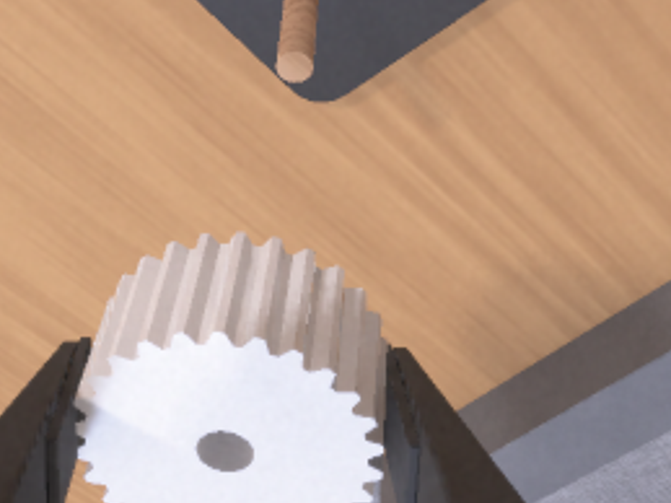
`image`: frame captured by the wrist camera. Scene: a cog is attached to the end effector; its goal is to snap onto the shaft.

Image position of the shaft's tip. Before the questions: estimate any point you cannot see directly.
(294, 67)
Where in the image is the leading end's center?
(244, 346)
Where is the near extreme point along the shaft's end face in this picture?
(296, 51)
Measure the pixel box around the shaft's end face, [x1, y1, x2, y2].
[276, 51, 312, 82]
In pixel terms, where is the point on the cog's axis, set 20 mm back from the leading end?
(226, 441)
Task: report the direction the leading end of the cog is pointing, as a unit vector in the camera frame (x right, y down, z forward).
[0.11, -0.55, 0.83]
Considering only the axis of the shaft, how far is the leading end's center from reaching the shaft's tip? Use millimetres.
80 mm
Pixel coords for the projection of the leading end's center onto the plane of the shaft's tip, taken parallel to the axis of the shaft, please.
(279, 60)
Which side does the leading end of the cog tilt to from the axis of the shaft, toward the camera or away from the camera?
Away
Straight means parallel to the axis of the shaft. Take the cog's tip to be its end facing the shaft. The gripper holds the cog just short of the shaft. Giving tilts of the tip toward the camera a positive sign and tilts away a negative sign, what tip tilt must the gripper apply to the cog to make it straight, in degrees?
+5°
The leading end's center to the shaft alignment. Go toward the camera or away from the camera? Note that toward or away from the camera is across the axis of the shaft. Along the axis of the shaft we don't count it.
Away
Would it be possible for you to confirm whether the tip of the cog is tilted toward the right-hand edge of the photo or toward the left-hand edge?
It is tilted toward the right-hand edge.
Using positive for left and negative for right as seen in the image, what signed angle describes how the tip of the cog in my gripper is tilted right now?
-2°
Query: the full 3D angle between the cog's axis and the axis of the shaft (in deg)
6°
